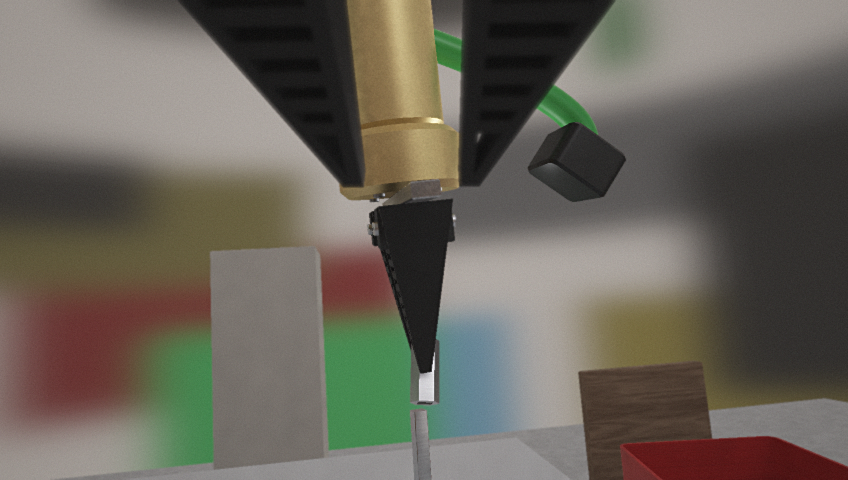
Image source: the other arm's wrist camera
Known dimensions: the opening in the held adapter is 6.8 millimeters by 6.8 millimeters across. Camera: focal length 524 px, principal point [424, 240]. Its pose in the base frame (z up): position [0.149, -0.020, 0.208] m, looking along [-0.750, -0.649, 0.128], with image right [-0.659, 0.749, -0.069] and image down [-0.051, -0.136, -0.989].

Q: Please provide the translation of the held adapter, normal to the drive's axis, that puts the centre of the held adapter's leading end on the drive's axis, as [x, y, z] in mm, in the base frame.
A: [-4.0, -7.8, 0.0]
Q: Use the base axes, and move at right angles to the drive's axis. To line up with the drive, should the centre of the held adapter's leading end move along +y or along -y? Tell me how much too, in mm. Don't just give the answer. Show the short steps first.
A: Move right ≈ -3.1 mm, along [-0.67, 0.74, 0.00]
Move farther from the camera ≈ 8.2 mm, along [-0.74, -0.67, 0.00]
y: -3.1 × 0.74 + 8.2 × -0.67 = -7.8 mm
So: -y, 7.8 mm
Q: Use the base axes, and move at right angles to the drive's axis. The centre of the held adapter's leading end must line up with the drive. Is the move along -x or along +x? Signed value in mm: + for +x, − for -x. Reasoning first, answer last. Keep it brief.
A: Move right ≈ -3.1 mm, along [-0.67, 0.74, 0.00]
Move farther from the camera ≈ 8.2 mm, along [-0.74, -0.67, 0.00]
x: -3.1 × -0.67 + 8.2 × -0.74 = -4.0 mm
So: -4.0
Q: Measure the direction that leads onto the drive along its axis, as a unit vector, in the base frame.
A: [0.00, 0.00, -1.00]
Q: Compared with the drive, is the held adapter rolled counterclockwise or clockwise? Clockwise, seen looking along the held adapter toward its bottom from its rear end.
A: clockwise
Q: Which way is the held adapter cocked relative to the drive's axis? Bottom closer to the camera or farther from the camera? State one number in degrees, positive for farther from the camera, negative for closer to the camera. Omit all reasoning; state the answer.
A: -19
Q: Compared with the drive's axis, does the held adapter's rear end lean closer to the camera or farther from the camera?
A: farther
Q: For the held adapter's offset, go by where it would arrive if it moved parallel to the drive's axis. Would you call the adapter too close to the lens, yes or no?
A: Yes
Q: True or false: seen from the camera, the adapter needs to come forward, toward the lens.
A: False
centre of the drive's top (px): [418, 410]
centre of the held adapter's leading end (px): [424, 403]
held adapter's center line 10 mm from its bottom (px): [425, 380]
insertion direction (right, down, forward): [0.07, 0.99, -0.13]
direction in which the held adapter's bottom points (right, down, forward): [-0.02, 0.90, -0.44]
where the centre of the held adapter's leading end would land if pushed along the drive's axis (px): [425, 413]
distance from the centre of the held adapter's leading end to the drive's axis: 8.7 mm
